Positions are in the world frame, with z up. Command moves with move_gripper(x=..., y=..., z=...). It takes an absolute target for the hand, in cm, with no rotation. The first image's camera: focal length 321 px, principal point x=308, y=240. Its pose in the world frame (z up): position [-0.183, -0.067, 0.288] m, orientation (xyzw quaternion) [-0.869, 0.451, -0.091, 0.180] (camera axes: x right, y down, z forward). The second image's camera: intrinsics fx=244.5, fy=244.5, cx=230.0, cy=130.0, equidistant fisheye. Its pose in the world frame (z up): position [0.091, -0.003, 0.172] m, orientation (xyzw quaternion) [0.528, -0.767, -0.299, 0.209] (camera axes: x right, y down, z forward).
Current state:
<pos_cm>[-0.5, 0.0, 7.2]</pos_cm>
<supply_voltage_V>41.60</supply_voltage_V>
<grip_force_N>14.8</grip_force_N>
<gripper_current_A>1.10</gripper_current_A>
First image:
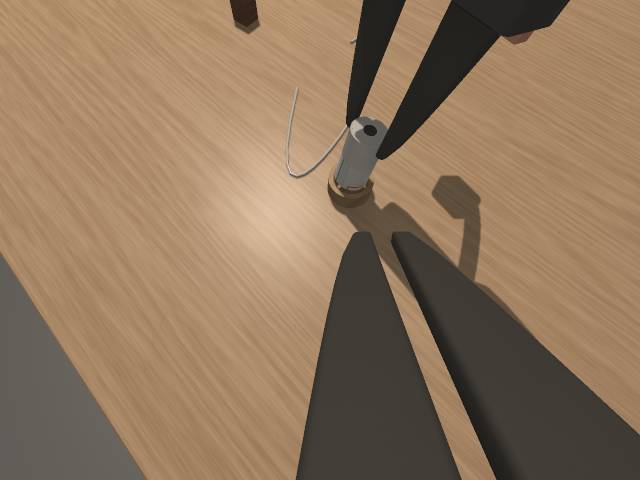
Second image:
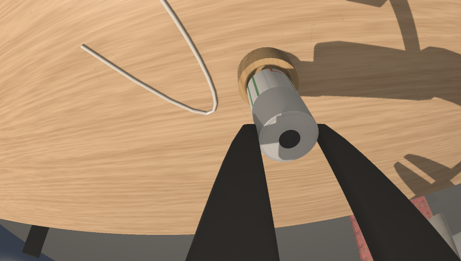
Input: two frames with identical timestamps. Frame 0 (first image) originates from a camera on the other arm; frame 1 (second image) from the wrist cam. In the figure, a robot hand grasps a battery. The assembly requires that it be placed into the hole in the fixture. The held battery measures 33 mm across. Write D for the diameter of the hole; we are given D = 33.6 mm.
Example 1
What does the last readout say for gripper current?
1.10 A

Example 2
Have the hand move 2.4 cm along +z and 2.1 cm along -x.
move_gripper(x=-2.6, y=0.0, z=9.6)
